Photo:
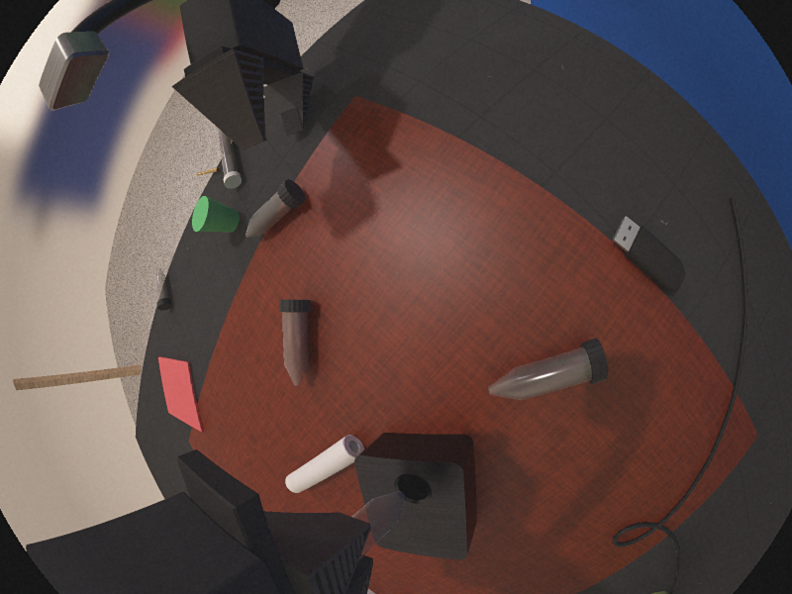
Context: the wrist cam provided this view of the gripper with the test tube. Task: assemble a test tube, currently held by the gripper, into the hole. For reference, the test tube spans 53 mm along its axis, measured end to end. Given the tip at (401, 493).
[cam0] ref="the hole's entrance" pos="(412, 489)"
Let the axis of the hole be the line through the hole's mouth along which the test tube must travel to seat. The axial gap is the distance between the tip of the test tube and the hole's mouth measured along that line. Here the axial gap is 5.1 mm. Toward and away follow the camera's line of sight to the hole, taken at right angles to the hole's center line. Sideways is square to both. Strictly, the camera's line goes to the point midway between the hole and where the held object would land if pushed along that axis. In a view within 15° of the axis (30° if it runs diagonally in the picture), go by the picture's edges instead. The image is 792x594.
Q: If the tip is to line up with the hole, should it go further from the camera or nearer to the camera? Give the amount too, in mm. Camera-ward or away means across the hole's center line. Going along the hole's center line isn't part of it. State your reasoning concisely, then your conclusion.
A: Tip at (401, 493), hole at (412, 489)
Gap along the axis ≈ 5.1 mm
Pushed straight in, it lands at (405, 488)
Its miss has a component of 2.4 px further from the camera
Scale that way ≈ 1.45 px/mm
Offset = 2.4 / 1.45 = 1.7 mm
Final answer: 1.7 mm nearer

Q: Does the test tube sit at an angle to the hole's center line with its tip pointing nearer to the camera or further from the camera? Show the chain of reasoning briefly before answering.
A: Tip at (401, 493)
20 mm back along its center line: (375, 518)
If it were straight, that would be at (382, 519)
The difference has a component of 3.3 px further from the camera
At about 1.39 px/mm, that's 3.3 / 1.39 = 2.4 mm
Its tail end leans asin(2.4 / 20) = 7° that way, so its tip points nearer to the camera
Final answer: Nearer

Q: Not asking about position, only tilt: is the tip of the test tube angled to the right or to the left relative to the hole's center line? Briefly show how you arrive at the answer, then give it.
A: Tip at (401, 493)
20 mm back along its center line: (375, 518)
If it were straight, that would be at (382, 519)
The difference has a component of 6.1 px to the left
At about 2.36 px/mm, that's 6.1 / 2.36 = 2.6 mm
Its tail end leans asin(2.6 / 20) = 7° that way, so its tip points to the right
Final answer: Right

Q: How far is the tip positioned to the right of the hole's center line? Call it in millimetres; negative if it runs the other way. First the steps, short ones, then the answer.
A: Tip at (401, 493), hole at (412, 489)
Gap along the axis ≈ 5.1 mm
Pushed straight in, it lands at (405, 488)
Its miss has a component of 6.8 px to the left
Scale that way ≈ 2.05 px/mm
Offset = 6.8 / 2.05 = 3.3 mm
Final answer: -3.3

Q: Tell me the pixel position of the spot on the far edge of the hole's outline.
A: (406, 498)

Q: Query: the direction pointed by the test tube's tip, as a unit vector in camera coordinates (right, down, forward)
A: [0.54, -0.06, 0.84]
